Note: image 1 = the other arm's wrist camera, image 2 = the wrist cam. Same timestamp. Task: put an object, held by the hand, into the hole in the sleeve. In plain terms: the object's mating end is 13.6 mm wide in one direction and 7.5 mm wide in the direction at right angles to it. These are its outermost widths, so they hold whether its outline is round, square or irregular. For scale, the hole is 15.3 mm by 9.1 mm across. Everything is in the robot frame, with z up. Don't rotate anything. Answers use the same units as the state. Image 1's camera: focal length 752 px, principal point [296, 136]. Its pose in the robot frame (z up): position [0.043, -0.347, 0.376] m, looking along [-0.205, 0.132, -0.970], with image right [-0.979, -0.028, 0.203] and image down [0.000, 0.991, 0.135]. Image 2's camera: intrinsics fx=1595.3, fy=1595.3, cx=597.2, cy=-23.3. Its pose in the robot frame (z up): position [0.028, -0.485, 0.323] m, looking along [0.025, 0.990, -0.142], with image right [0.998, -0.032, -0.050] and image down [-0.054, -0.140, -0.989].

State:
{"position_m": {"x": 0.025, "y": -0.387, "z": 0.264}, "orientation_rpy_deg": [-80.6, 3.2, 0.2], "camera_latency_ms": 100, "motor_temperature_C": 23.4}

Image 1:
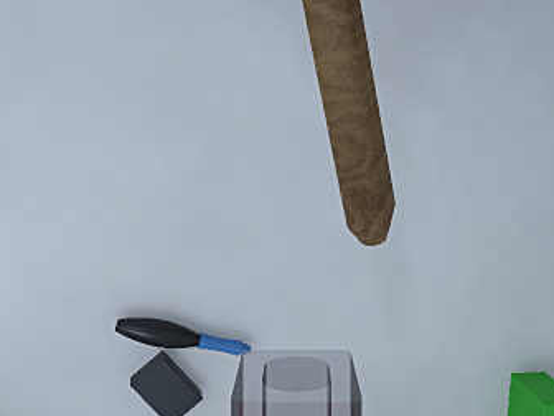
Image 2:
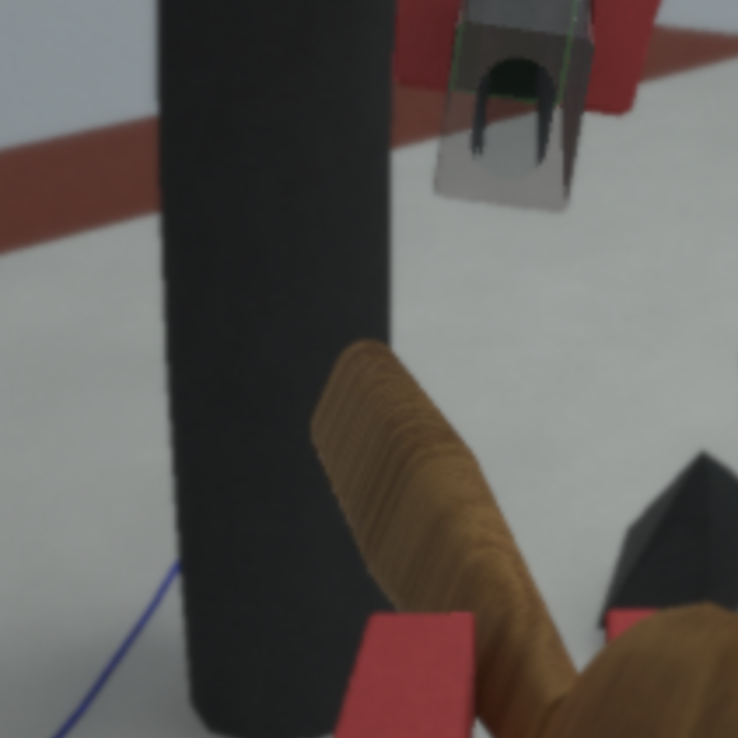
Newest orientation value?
[-80.6, 3.2, 0.2]
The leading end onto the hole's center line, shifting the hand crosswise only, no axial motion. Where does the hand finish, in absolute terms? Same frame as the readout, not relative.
{"x": 0.045, "y": -0.390, "z": 0.290}
